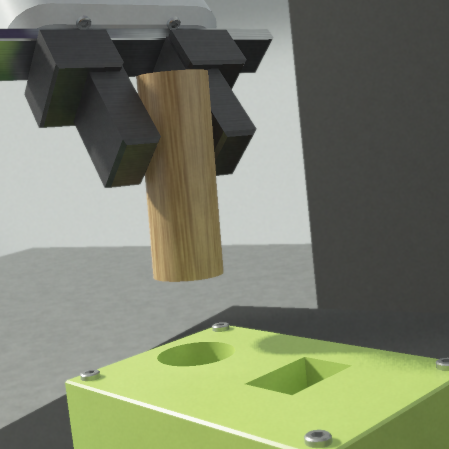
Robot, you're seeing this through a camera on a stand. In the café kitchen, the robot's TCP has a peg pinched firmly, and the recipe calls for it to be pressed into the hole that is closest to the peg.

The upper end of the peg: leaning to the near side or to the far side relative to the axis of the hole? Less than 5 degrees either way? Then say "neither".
neither

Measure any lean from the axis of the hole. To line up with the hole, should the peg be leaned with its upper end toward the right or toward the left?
Its upper end should be leaned toward the left.

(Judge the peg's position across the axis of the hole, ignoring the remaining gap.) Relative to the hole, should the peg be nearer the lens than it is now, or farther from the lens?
Nearer
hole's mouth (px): (196, 353)
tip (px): (188, 274)
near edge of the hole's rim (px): (197, 365)
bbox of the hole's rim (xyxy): [157, 341, 235, 366]
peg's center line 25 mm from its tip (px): (182, 197)
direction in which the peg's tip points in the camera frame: [0.08, 0.99, 0.09]
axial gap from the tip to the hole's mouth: 23.1 mm
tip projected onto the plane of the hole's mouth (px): (196, 344)
